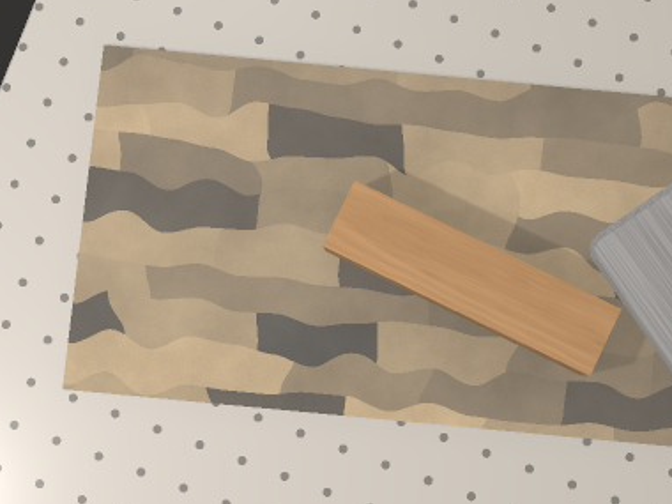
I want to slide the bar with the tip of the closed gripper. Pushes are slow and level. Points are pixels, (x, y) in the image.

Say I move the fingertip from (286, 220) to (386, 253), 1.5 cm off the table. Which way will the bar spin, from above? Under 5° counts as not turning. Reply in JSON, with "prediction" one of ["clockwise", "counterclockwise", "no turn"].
{"prediction": "no turn"}

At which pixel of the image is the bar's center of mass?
(469, 279)

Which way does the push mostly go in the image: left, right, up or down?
right
